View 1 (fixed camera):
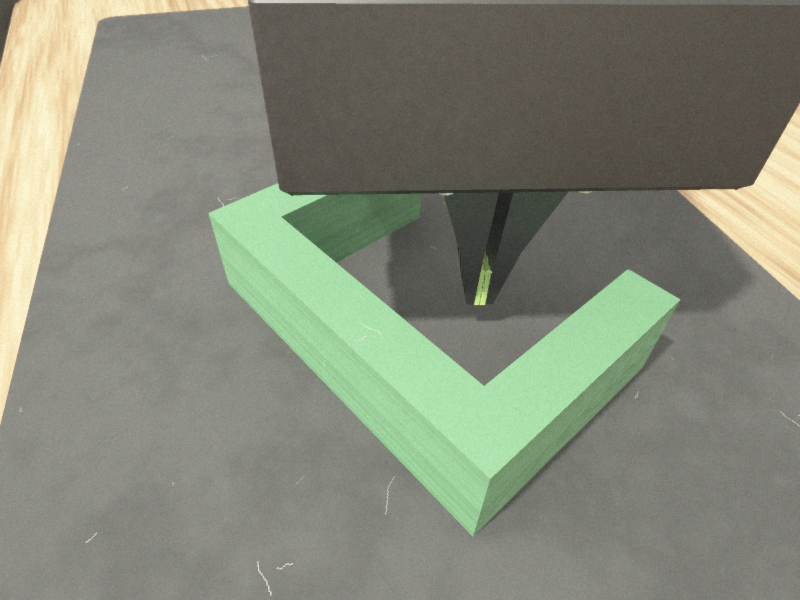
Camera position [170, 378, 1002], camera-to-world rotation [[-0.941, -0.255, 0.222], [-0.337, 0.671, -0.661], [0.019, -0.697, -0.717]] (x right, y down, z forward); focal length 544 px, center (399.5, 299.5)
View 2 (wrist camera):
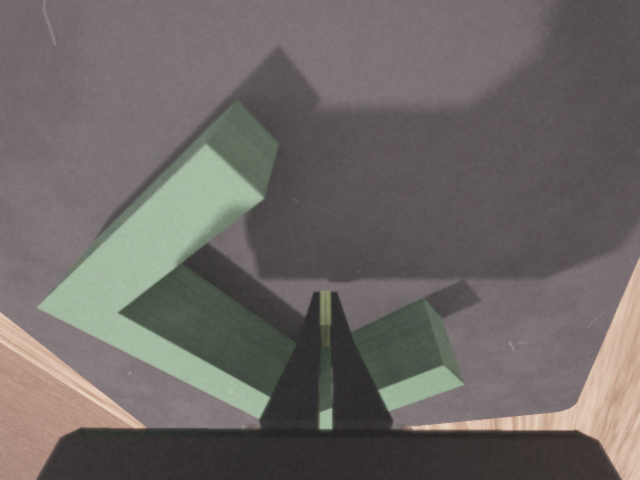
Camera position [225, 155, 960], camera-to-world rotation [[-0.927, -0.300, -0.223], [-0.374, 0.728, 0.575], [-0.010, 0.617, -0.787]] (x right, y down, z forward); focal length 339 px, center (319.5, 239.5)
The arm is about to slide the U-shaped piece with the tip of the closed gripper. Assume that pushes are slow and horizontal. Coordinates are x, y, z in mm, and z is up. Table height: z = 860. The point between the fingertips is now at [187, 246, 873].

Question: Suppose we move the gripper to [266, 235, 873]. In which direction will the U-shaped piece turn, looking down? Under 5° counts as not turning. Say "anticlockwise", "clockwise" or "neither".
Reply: anticlockwise
